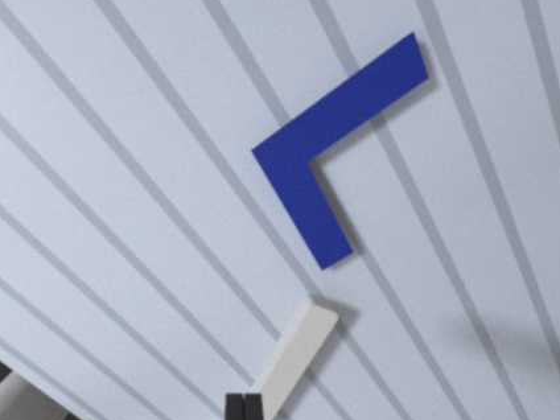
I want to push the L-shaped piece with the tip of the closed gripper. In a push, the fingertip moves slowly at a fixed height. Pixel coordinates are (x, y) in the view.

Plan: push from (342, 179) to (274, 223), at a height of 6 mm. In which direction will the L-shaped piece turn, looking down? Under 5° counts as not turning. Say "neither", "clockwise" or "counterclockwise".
clockwise
